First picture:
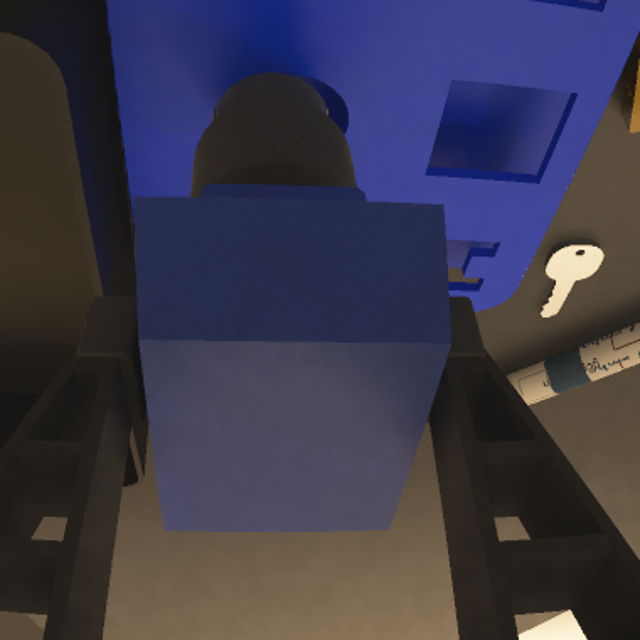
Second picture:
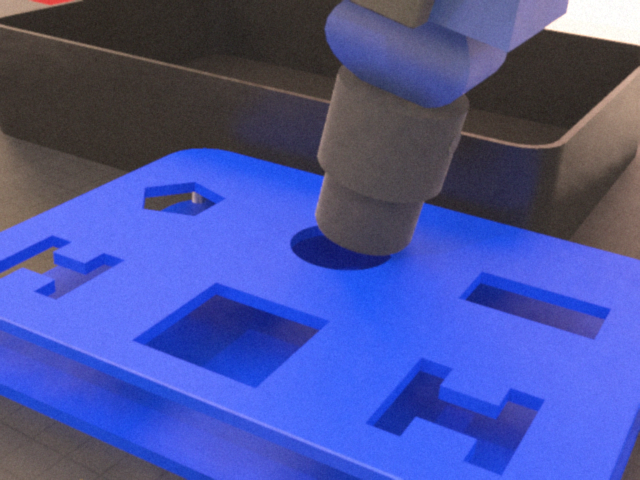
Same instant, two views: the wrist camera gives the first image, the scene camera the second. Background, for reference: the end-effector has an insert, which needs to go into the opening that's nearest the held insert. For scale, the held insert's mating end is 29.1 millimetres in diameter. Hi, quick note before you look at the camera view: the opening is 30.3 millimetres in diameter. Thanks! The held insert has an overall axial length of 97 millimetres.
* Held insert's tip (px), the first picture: (270,122)
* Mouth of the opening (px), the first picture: (290,120)
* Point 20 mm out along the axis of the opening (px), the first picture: (290,176)
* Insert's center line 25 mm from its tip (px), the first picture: (273,179)
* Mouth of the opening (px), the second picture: (341,246)
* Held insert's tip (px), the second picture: (362,227)
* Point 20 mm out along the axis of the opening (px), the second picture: (346,182)
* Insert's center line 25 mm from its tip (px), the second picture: (384,153)
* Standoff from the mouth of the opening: 5.0 mm
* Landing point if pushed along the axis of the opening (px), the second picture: (361,243)
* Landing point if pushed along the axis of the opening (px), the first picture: (270,108)
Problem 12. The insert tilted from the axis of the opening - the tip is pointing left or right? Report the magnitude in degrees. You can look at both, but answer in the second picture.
10° left
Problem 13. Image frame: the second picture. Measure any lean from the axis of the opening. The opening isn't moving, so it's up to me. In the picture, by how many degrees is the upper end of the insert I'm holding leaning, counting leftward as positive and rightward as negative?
-10°
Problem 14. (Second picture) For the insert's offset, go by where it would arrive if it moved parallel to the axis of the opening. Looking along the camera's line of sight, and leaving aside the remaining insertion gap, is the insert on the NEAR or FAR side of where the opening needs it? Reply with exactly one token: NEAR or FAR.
FAR
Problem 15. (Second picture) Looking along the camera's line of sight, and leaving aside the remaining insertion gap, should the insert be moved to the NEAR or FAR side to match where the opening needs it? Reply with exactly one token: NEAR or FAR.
NEAR
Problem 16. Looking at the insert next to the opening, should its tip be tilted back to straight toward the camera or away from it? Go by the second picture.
Its tip should be tilted back toward the camera.
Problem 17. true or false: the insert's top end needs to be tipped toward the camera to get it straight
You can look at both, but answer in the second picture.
false
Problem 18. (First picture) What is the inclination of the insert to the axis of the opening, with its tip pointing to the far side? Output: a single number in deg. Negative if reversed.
11
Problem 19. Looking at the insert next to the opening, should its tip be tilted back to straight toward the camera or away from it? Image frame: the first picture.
Its tip should be tilted back toward the camera.
